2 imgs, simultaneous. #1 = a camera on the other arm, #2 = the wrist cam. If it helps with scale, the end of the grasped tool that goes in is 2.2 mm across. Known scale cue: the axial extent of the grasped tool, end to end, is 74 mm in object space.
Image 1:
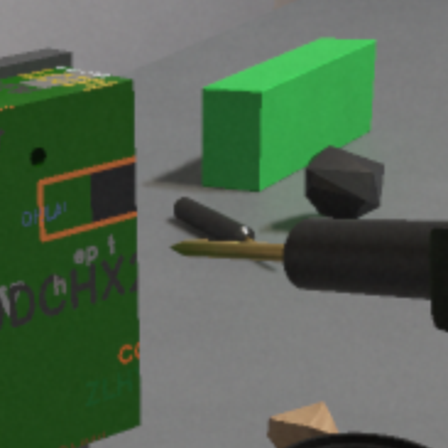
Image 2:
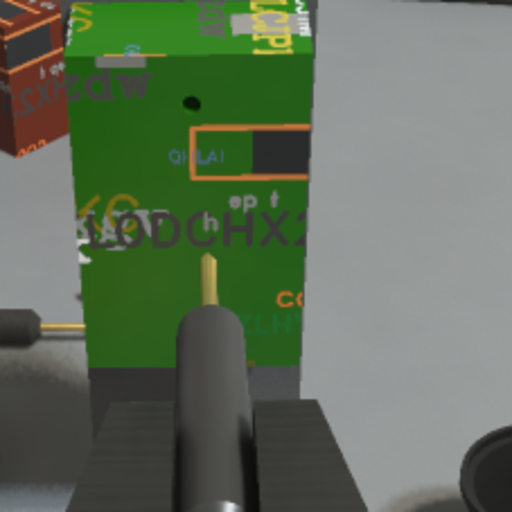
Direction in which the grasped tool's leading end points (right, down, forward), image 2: [0.01, -0.51, 0.86]
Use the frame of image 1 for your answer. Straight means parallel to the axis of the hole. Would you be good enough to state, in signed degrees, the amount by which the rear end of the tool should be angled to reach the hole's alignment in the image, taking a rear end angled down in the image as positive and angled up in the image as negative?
+10°
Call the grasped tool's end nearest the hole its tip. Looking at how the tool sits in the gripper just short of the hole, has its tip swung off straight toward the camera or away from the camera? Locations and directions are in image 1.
Its tip has swung 4° away from the camera.
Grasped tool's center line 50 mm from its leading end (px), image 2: [213, 426]
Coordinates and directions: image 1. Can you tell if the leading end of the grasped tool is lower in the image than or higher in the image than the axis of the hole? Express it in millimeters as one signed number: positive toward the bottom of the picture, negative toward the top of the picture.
6.4
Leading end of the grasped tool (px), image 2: [207, 253]
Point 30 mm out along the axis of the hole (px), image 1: [162, 193]
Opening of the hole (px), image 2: [191, 105]
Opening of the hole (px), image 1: [38, 157]
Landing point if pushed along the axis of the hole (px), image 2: [206, 152]
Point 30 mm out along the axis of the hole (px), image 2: [191, 207]
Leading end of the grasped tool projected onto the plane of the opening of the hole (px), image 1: [52, 207]
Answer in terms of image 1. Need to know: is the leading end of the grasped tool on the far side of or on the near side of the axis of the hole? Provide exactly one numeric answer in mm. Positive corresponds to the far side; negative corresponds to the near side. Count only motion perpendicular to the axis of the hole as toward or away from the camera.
5.5
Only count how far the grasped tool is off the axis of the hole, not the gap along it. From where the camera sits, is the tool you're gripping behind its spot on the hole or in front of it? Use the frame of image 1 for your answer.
Behind
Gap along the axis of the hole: 28.9 mm
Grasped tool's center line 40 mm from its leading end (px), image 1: [395, 258]
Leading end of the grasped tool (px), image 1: [170, 247]
